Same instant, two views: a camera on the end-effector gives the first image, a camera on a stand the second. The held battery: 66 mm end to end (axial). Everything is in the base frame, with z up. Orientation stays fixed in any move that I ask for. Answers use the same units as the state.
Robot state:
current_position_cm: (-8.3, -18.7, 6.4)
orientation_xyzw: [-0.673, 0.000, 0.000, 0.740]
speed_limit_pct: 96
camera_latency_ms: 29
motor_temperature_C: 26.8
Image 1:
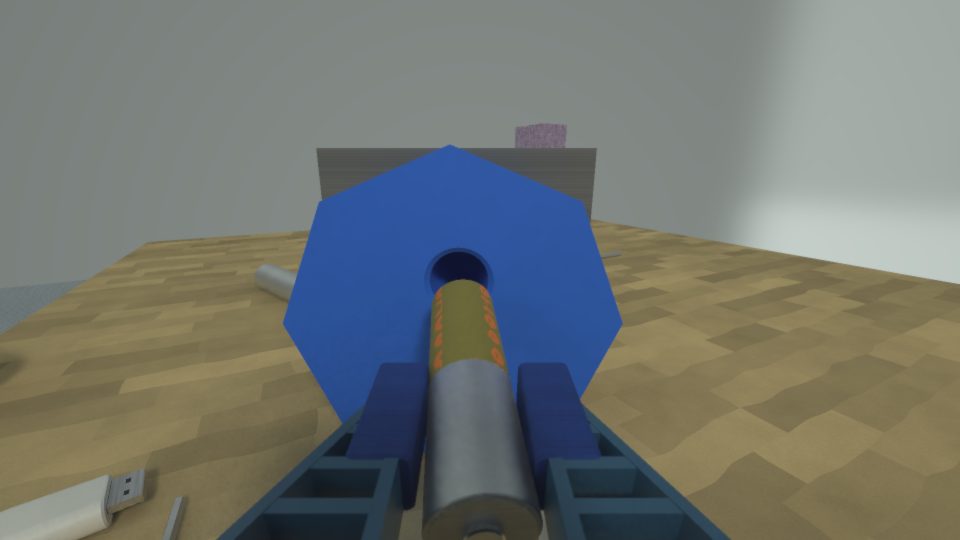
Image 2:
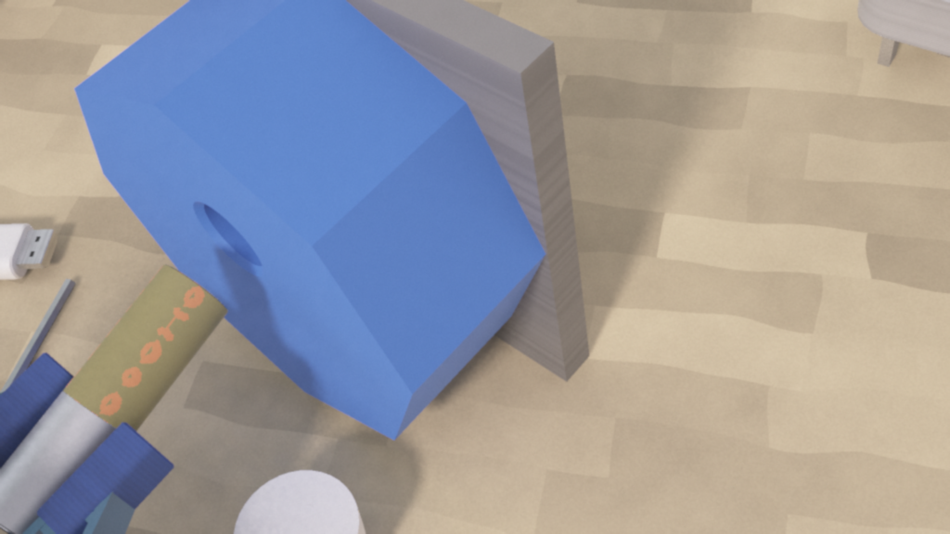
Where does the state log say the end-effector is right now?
(-8.3, -18.7, 6.4)
